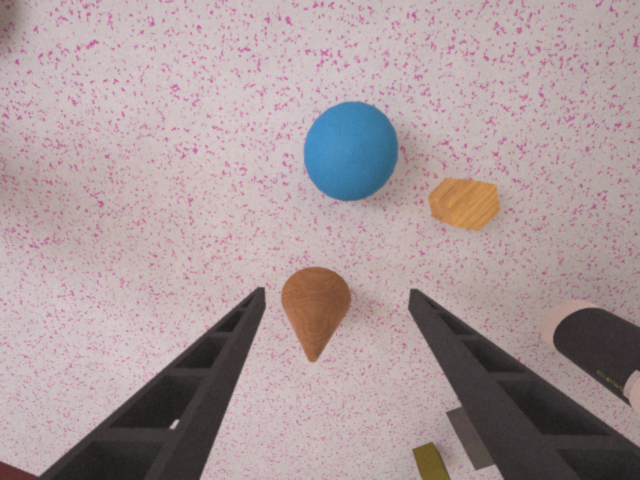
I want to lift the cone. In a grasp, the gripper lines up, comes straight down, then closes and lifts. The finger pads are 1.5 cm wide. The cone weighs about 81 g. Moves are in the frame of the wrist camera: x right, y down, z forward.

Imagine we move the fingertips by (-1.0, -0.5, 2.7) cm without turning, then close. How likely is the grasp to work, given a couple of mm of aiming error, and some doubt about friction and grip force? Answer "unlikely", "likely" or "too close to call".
unlikely
